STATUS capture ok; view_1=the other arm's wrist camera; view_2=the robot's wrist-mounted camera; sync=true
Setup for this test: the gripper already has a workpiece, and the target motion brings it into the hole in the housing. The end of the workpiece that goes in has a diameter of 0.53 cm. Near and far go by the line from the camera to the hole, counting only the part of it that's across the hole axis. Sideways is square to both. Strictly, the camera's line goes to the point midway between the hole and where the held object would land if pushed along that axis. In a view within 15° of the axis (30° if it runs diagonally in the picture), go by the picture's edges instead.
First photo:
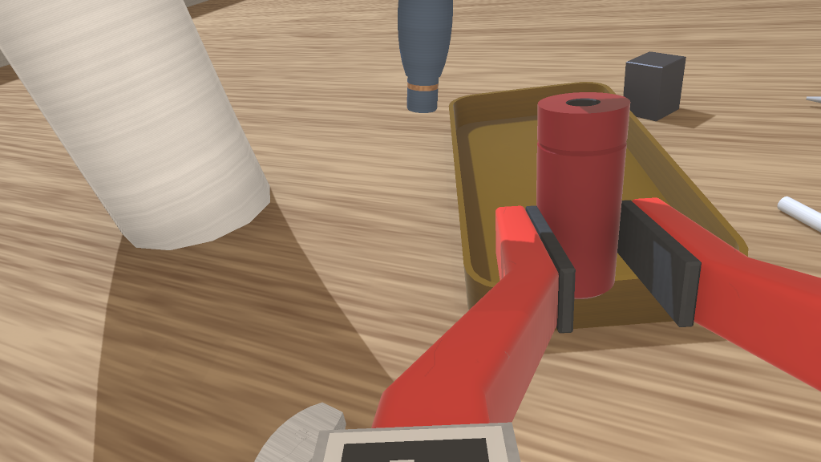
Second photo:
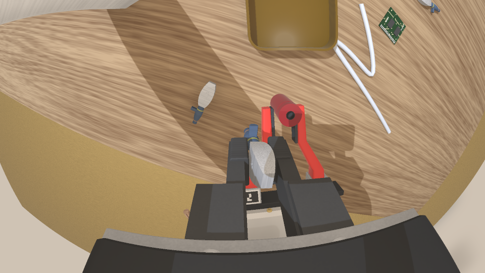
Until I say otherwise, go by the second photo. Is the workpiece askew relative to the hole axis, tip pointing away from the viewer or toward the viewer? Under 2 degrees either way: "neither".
toward
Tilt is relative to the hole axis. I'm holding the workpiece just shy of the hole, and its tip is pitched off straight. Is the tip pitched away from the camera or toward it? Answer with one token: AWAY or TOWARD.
TOWARD
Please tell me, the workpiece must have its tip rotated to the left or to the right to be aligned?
To the right.
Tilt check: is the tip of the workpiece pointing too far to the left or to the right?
left
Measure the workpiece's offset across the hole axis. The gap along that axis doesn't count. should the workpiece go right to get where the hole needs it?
yes
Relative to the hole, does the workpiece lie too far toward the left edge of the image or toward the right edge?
It lies too far toward the left edge.
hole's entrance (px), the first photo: [583, 102]
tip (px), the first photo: [422, 109]
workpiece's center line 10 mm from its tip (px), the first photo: [424, 49]
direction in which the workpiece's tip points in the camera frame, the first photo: [-0.02, 0.88, 0.47]
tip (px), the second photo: [247, 131]
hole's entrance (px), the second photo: [290, 115]
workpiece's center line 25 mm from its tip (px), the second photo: [254, 148]
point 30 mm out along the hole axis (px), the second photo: [304, 131]
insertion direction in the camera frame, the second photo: [-0.03, -0.37, 0.93]
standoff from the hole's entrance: 3 mm
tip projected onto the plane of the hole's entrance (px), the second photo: [247, 129]
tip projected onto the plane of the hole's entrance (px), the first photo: [423, 125]
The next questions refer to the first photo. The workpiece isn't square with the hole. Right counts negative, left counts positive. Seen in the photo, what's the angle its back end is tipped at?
-7°
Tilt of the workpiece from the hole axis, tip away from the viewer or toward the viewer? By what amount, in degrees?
away, 1 degree
